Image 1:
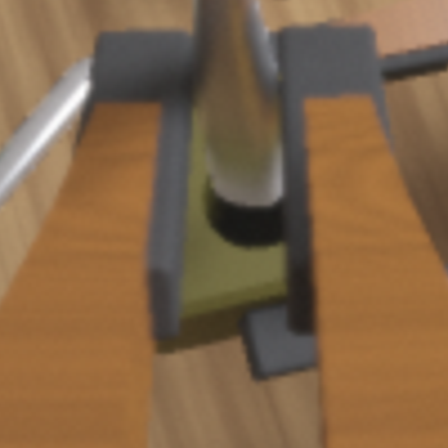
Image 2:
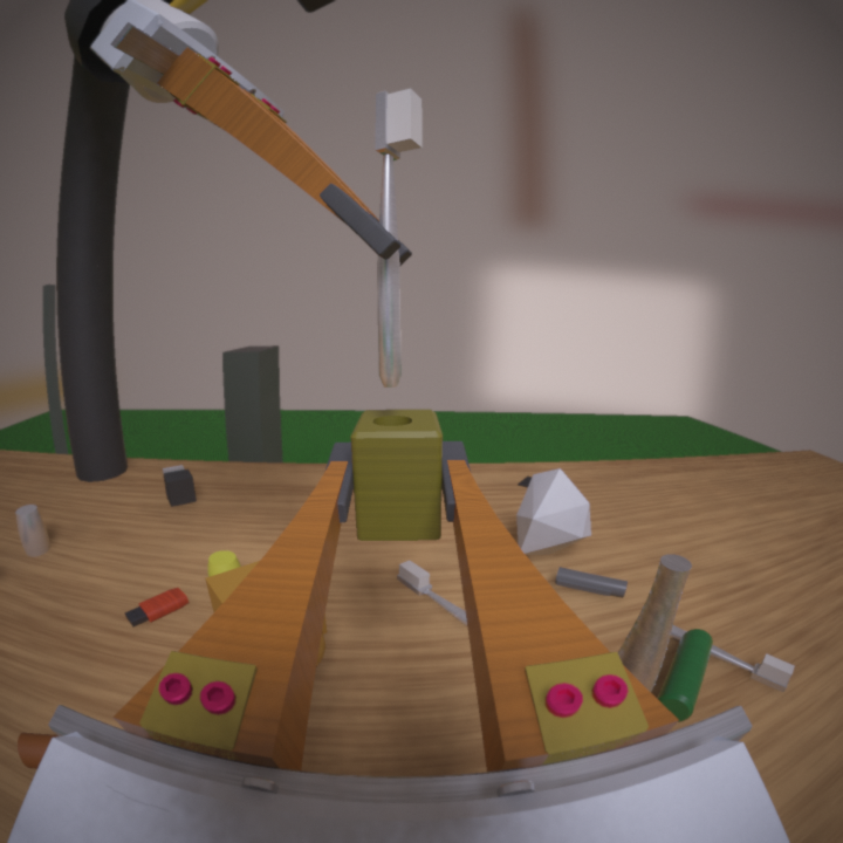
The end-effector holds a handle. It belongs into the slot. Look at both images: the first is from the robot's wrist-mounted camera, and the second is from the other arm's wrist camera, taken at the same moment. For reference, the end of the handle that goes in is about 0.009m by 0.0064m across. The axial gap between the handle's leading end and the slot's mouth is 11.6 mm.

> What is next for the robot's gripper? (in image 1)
Twist the handle 26° counterclockwise, as seen from its rear end. Then push it straight in.
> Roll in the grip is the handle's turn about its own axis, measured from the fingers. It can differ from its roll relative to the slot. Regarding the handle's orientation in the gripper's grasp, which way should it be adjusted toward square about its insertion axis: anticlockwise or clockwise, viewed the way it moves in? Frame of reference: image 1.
Anticlockwise
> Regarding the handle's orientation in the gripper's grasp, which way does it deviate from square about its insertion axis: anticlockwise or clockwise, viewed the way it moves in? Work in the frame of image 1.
Clockwise
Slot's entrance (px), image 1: [263, 196]
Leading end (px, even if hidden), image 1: [249, 185]
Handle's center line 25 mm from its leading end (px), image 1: [243, 139]
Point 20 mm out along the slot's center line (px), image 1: [261, 162]
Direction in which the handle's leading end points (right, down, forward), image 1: [-0.01, 0.34, 0.94]
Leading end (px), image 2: [390, 386]
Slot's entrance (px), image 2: [392, 420]
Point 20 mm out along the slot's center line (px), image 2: [391, 362]
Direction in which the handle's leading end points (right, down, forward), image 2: [0.01, 0.97, 0.22]
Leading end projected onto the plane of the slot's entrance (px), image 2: [391, 419]
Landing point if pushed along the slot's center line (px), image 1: [251, 203]
